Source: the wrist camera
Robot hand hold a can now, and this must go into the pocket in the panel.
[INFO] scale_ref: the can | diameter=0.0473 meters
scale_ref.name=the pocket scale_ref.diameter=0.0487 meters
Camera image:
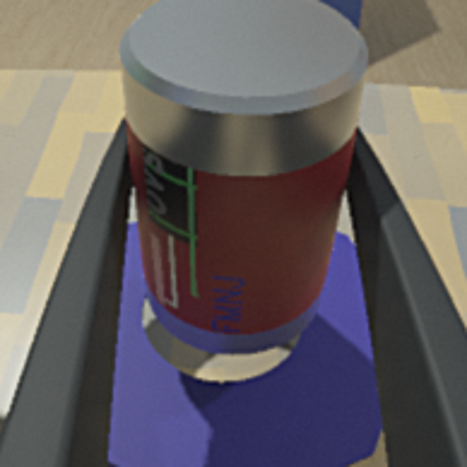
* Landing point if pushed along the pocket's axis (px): (231, 327)
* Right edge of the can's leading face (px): (314, 286)
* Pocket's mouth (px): (223, 310)
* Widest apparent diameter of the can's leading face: 161 px
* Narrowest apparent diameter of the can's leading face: 126 px
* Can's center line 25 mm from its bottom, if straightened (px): (237, 219)
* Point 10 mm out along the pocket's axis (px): (223, 290)
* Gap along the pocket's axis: 20.9 mm
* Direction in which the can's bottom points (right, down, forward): [0.00, 0.76, 0.65]
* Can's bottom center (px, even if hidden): (234, 284)
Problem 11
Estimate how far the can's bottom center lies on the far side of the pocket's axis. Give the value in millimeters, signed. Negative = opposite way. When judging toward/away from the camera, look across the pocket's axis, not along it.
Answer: -6.2
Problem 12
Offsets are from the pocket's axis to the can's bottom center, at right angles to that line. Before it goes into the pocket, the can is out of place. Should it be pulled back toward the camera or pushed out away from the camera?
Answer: Pushed out
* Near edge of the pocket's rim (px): (219, 380)
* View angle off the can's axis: 38 deg
